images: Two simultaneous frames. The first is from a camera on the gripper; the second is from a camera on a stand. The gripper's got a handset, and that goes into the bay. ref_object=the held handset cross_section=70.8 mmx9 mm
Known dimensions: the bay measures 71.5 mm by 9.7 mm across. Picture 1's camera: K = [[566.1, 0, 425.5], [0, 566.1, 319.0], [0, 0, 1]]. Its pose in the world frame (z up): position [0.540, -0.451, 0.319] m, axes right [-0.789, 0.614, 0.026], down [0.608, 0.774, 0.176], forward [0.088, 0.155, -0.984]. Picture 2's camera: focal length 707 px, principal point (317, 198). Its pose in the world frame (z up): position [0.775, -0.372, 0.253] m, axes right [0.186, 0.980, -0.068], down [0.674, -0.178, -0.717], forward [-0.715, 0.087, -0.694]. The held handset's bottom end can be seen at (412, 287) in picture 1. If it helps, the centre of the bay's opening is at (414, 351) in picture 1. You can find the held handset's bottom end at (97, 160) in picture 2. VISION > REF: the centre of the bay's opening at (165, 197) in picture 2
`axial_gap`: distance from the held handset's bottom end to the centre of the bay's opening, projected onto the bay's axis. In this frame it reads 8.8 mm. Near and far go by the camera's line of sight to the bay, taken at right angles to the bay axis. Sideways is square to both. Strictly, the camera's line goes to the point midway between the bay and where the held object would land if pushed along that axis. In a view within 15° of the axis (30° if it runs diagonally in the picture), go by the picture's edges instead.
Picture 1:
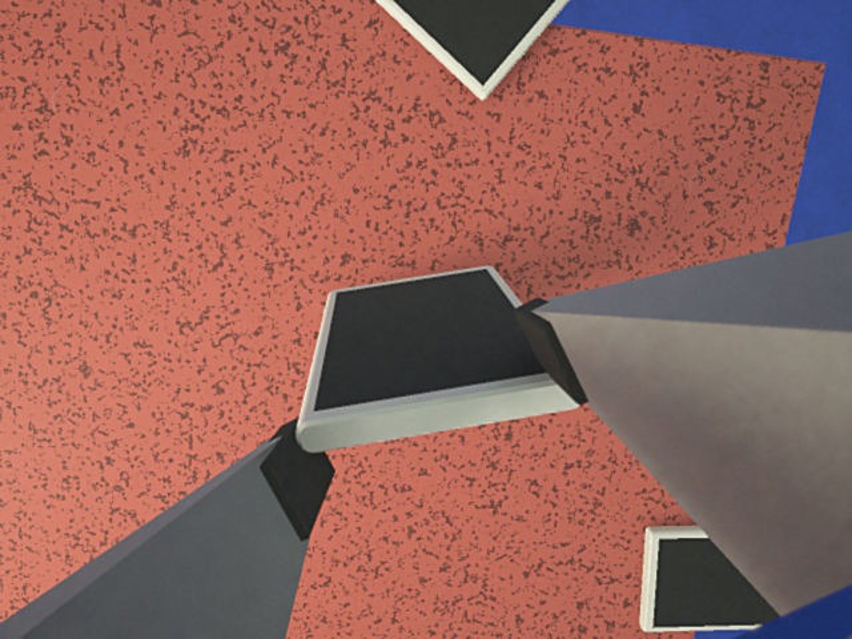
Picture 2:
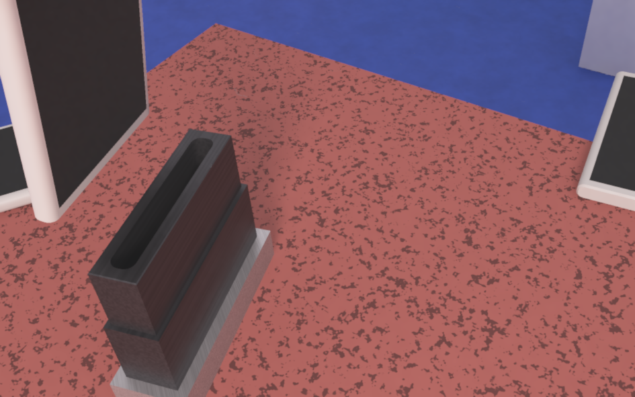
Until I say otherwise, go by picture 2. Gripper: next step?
Tilt the handset's tail end 9.2 degrees left and 5.1 degrees away from the camera, pivoting on its tip. Move the handset 19.5 mm right and 22.2 mm towards the camera. Then slide it straight in.

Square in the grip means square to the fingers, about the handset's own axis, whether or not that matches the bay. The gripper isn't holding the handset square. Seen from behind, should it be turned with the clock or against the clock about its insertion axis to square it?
It should be turned against the clock.

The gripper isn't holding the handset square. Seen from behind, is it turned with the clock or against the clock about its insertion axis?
It's turned with the clock.
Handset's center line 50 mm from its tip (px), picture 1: (422, 330)
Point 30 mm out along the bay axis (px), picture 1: (414, 369)
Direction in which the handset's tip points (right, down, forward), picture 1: [-0.09, -0.34, 0.94]
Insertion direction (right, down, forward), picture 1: [-0.03, -0.18, 0.98]
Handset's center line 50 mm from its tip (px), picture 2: (81, 49)
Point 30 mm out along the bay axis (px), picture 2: (146, 135)
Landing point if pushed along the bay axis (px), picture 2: (103, 177)
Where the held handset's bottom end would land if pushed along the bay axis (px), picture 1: (412, 284)
